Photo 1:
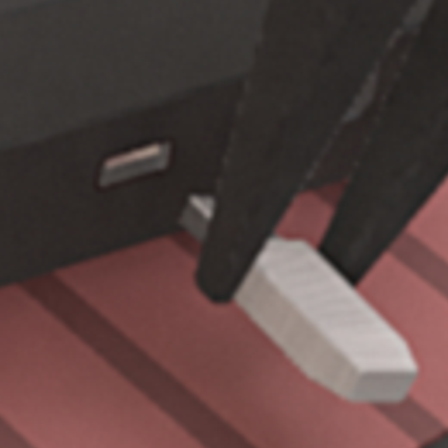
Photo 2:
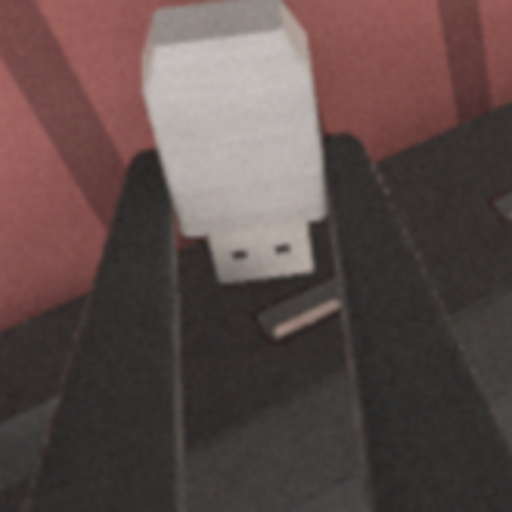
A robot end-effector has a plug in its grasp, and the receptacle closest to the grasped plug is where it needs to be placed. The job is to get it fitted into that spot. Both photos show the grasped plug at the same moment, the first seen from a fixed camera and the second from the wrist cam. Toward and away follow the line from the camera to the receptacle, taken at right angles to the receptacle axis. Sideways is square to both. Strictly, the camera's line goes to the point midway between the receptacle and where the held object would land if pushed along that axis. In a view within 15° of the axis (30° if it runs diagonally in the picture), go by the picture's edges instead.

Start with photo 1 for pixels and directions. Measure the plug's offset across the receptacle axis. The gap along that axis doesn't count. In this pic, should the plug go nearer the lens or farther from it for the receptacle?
Nearer

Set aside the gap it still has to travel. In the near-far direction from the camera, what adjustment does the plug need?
Move it nearer the camera.

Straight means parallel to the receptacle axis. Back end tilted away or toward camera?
away

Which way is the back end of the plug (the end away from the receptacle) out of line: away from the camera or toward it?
Away from the camera

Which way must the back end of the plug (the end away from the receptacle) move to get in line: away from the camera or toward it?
Toward it

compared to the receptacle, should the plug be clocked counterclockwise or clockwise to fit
counterclockwise

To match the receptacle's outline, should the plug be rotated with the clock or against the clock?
against

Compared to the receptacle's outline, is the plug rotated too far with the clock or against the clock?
with

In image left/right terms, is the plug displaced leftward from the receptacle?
No

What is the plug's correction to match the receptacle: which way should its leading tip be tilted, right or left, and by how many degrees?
Right, 2 degrees

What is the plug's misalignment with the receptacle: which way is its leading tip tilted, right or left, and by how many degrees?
Left, 2 degrees
